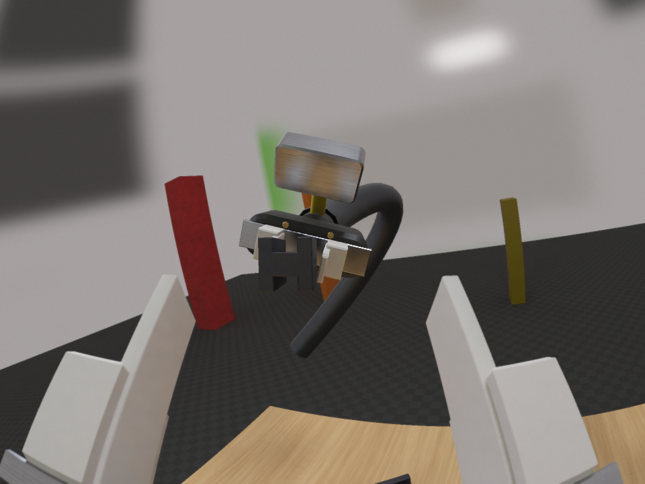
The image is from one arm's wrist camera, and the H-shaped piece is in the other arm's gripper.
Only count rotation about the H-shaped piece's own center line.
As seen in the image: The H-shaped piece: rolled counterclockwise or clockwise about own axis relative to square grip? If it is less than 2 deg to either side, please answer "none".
counterclockwise
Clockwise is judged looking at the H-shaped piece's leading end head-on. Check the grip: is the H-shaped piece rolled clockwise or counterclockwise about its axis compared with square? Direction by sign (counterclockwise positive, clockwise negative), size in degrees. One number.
14
